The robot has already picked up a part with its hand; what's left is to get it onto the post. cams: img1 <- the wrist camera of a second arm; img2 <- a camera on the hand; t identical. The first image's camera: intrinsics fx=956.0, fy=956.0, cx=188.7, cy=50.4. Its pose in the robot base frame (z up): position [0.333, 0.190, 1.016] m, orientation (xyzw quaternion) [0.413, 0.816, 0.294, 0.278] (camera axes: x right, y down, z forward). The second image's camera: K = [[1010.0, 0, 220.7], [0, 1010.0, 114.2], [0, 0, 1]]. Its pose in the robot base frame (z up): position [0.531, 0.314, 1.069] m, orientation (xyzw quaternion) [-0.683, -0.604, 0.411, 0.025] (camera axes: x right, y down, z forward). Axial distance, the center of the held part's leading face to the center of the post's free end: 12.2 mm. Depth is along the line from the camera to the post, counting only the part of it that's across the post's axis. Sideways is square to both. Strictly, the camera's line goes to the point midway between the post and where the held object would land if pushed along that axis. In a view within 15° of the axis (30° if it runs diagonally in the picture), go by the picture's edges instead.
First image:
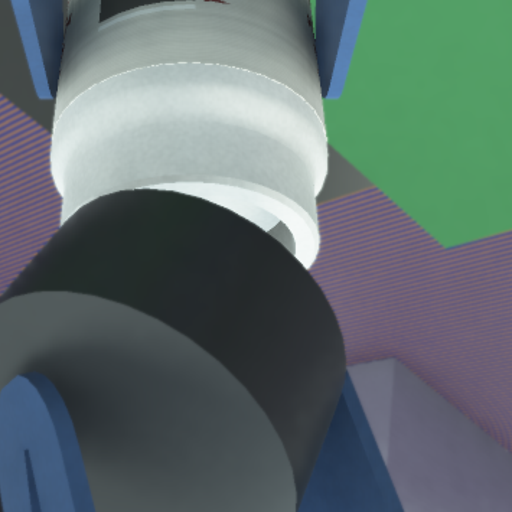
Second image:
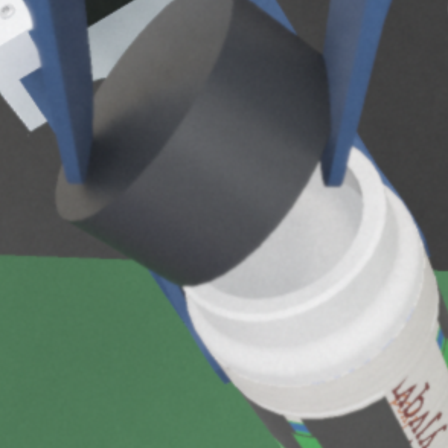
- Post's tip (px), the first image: [189, 252]
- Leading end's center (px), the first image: [189, 324]
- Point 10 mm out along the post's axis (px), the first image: [189, 316]
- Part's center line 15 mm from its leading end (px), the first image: [140, 405]
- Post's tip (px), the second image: [273, 217]
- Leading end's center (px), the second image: [243, 166]
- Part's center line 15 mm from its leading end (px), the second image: [170, 116]
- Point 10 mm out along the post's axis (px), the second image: [253, 182]
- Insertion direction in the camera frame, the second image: [0.35, 0.64, 0.69]
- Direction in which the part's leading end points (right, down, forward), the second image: [0.76, 0.53, 0.37]
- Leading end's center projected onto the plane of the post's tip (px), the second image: [267, 209]
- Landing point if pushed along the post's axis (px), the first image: [189, 245]

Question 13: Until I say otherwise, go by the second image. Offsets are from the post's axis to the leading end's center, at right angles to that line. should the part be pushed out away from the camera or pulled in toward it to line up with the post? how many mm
pulled in toward the camera, 2.1 mm

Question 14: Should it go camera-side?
Yes.

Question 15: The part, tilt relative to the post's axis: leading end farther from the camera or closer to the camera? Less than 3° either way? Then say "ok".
Closer

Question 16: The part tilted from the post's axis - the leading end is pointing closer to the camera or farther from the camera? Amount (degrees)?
19° closer
